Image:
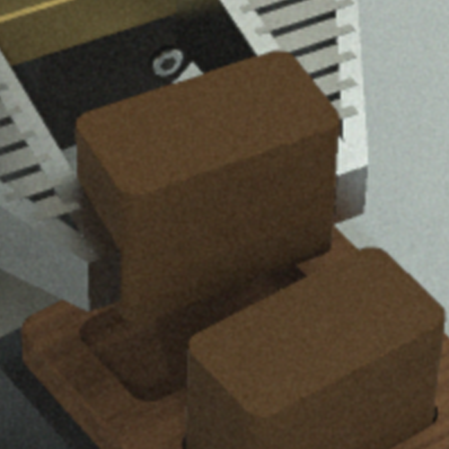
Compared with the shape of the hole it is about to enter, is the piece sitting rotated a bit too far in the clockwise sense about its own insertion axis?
Yes
